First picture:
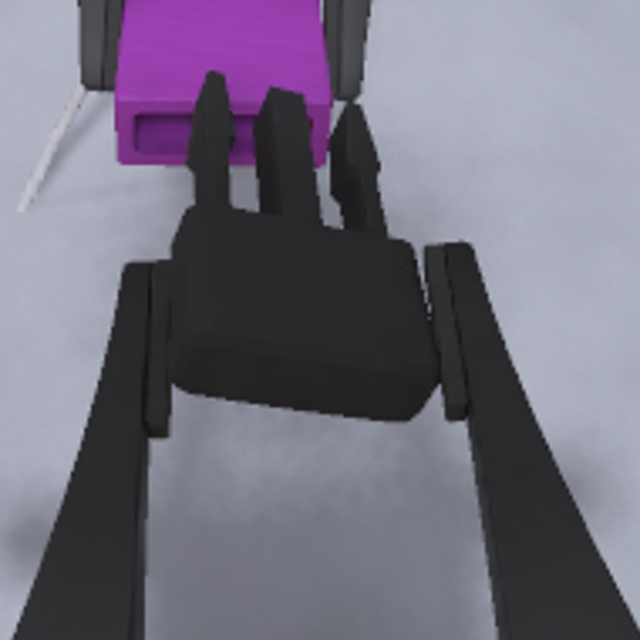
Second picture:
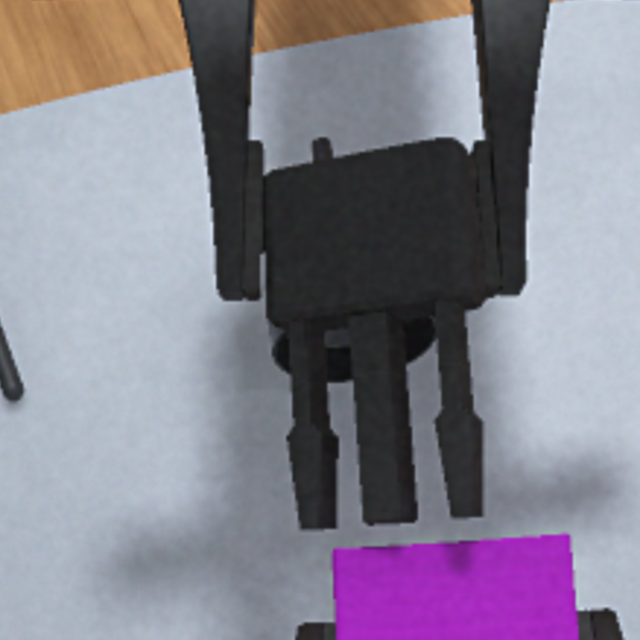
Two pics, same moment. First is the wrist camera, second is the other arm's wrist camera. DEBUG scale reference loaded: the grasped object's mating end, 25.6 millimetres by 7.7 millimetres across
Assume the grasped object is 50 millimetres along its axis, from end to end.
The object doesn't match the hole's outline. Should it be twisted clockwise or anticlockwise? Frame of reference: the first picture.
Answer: anticlockwise

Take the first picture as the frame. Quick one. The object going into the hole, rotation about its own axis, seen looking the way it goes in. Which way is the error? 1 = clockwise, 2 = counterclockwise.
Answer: 1

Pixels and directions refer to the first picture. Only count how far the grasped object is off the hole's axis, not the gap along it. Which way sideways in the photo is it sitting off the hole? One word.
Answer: right

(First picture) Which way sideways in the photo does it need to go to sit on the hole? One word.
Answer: left

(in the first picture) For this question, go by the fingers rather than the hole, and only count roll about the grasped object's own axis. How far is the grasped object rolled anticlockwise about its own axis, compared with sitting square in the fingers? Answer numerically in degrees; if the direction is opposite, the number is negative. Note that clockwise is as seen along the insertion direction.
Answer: -22

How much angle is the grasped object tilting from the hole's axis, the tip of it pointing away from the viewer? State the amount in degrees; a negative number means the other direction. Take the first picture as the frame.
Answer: 4

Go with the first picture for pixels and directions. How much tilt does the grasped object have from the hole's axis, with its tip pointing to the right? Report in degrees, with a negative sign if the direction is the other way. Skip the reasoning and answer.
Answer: -1

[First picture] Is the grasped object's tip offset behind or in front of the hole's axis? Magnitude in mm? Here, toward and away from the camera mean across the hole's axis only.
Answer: in front, 7.4 mm

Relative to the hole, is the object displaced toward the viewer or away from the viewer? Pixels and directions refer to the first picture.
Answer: Toward the viewer
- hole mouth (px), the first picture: x=222, y=135
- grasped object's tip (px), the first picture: x=278, y=108
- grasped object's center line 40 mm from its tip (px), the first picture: x=301, y=320
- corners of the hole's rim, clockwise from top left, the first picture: x=132, y=112, x=314, y=115, x=309, y=157, x=134, y=154
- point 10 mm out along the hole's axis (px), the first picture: x=223, y=183
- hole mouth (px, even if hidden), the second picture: x=450, y=545
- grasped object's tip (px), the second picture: x=391, y=524
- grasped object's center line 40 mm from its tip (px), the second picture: x=370, y=230
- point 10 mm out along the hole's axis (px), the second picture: x=446, y=473
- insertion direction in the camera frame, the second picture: [0.06, 0.96, -0.27]
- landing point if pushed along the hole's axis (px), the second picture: x=392, y=544
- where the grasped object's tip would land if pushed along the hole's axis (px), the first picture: x=277, y=96

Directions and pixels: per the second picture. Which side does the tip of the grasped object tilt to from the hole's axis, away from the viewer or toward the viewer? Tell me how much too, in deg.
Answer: away, 4°

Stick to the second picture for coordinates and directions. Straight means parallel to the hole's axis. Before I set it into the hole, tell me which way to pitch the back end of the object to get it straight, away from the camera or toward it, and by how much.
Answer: Away from the camera by 4°
